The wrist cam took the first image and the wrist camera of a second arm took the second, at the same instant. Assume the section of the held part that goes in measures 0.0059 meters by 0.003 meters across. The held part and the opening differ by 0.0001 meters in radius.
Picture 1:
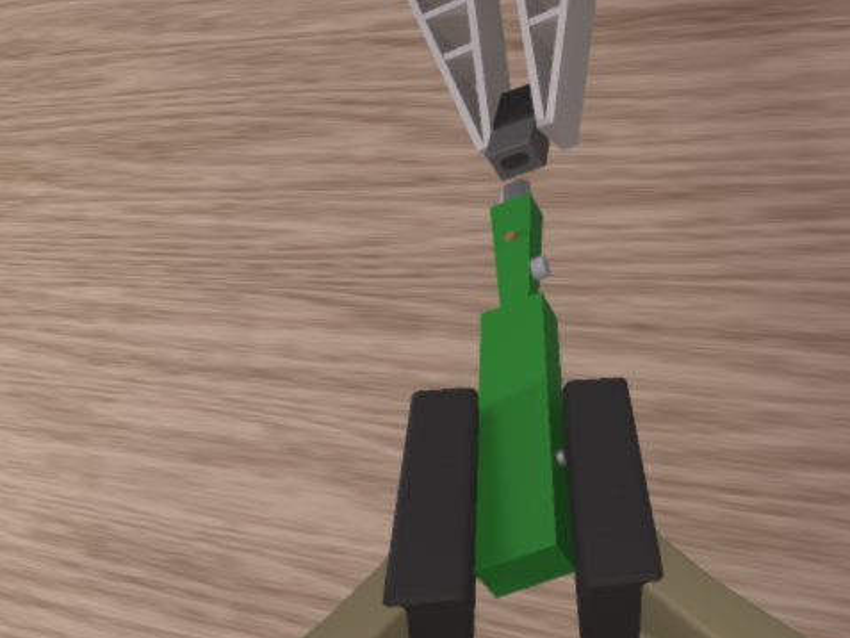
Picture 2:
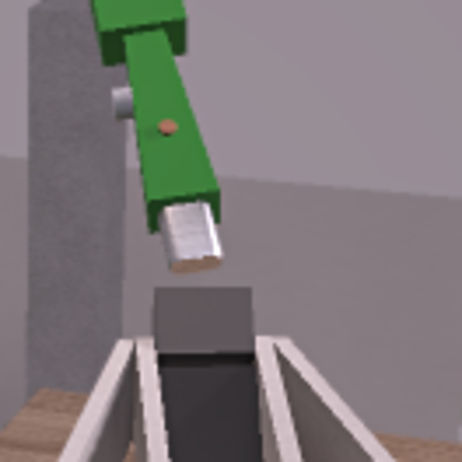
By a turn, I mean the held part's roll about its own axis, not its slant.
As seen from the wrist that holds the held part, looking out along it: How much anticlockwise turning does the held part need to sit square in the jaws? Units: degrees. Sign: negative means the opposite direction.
-23
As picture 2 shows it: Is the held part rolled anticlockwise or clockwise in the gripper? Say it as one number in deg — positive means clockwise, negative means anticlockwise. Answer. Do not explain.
23
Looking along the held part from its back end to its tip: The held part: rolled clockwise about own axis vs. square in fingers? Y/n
no
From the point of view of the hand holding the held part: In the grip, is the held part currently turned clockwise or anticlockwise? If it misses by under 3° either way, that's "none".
anticlockwise
